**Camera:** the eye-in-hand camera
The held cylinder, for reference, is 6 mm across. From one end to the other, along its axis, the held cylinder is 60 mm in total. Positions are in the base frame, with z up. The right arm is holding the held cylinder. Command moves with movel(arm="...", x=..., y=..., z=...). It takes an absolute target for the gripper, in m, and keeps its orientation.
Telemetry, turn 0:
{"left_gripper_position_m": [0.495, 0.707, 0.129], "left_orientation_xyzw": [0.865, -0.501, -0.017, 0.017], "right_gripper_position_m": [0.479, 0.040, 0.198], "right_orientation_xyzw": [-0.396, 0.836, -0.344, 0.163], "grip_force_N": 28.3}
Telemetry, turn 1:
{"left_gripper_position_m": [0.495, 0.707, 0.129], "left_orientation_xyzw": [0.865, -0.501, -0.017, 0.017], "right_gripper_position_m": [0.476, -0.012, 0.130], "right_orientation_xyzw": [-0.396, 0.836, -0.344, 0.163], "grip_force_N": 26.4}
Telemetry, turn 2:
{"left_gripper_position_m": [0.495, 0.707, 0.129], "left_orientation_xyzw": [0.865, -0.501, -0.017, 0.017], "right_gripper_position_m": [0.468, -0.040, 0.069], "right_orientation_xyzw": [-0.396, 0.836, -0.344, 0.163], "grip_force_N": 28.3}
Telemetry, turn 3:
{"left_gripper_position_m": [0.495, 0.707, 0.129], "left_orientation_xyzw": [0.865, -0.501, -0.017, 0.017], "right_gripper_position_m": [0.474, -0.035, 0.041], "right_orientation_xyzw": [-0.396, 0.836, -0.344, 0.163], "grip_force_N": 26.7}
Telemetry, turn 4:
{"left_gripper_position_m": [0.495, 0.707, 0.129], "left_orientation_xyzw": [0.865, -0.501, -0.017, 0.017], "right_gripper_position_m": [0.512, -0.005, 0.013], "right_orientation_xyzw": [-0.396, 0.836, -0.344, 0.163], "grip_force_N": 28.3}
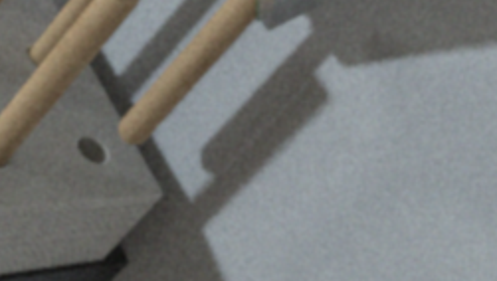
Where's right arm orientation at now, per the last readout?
[-0.396, 0.836, -0.344, 0.163]

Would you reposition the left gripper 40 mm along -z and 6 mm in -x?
movel(arm="left", x=0.489, y=0.707, z=0.089)
